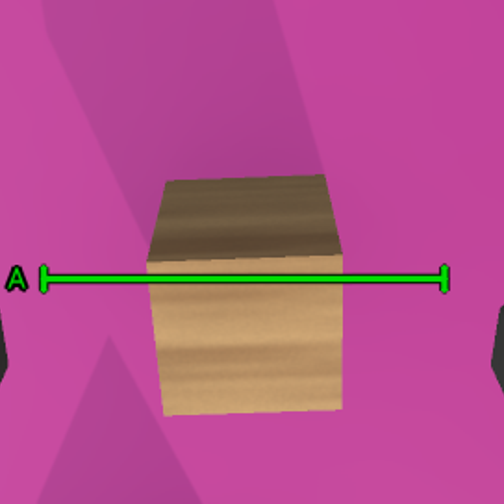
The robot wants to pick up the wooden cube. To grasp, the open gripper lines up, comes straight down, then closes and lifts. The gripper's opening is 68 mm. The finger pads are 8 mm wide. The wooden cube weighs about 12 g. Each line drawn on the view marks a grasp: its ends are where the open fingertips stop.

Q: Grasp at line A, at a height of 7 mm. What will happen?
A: It's held firmly, and lifts cleanly.
